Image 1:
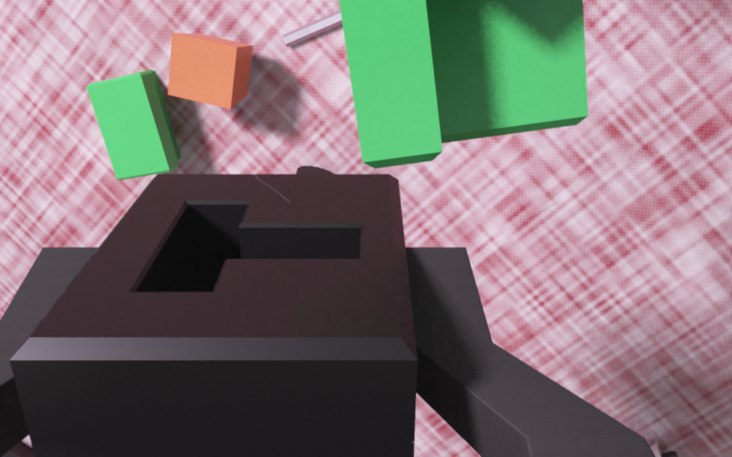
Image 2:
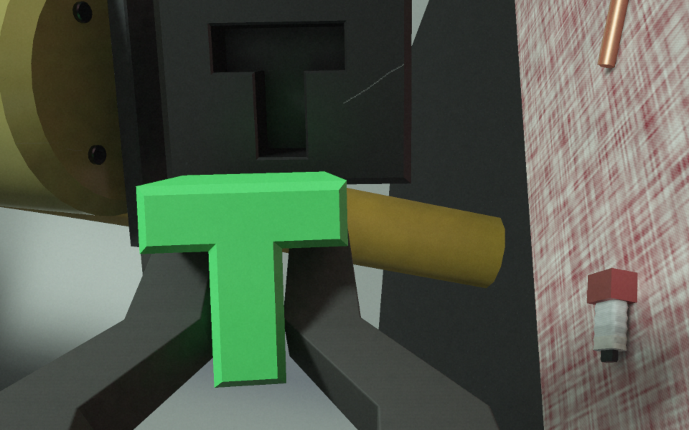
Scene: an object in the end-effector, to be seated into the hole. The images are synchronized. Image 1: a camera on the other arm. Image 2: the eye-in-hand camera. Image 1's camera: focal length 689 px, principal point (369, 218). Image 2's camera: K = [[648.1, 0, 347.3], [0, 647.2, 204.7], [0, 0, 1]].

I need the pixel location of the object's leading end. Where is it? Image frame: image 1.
(470, 133)
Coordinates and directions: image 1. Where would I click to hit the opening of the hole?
(262, 240)
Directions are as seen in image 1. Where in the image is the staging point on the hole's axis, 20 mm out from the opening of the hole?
(252, 108)
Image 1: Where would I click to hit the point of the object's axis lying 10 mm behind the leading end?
(463, 57)
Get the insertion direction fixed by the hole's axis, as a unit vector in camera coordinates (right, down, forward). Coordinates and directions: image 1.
[0.00, 0.91, 0.42]
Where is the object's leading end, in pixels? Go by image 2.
(257, 242)
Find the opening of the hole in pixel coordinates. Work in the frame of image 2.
(279, 92)
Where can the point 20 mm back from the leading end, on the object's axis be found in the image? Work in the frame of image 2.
(253, 257)
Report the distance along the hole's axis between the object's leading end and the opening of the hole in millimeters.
17.6 mm
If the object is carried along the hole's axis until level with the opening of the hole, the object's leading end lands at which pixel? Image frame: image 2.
(269, 221)
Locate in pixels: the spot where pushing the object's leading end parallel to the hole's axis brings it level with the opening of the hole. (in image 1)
(463, 251)
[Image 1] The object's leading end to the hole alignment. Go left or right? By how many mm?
29.3 mm left
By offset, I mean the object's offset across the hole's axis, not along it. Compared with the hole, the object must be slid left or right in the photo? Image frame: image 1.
Left
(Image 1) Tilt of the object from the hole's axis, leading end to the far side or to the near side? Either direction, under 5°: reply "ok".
Near side
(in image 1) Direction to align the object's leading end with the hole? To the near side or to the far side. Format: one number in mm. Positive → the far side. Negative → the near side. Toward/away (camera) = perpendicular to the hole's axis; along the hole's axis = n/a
4.0
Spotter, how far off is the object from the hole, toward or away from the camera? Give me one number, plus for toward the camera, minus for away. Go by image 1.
+4.0 mm
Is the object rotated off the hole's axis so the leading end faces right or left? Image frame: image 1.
Right
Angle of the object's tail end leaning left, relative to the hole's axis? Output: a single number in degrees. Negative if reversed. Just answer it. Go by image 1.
8
